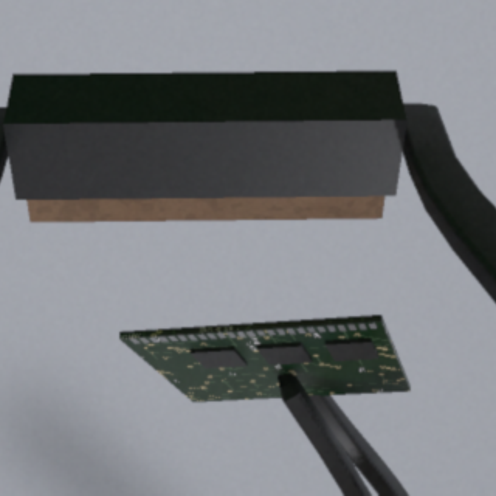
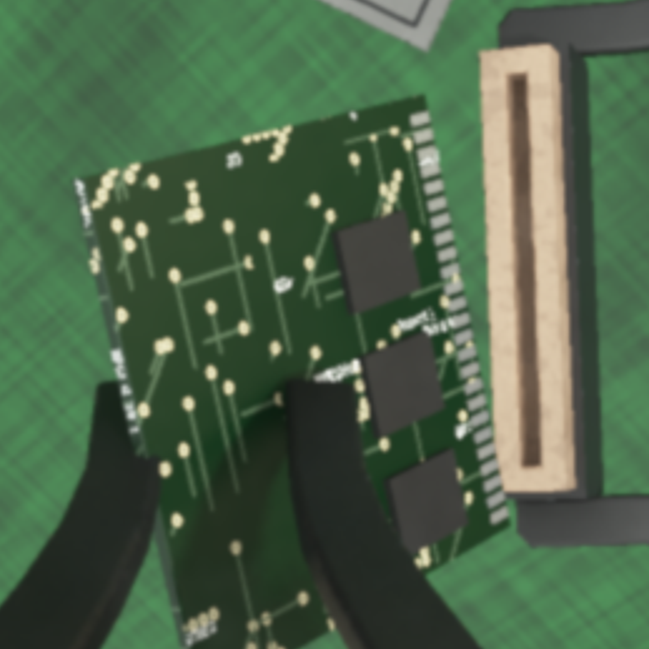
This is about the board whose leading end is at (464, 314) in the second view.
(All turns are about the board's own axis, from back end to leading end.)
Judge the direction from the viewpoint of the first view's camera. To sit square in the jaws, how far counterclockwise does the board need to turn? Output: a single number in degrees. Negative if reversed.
+17

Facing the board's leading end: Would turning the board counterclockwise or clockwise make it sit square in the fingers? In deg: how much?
17° counterclockwise
